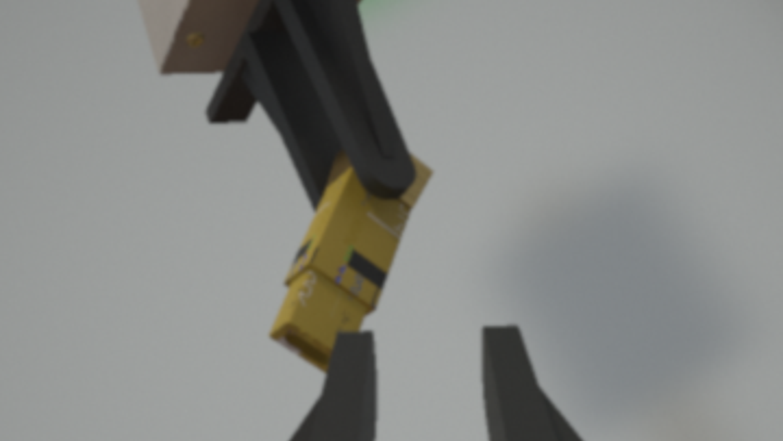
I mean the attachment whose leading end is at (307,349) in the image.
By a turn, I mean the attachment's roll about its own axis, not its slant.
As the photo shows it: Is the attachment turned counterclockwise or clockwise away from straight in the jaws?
Clockwise
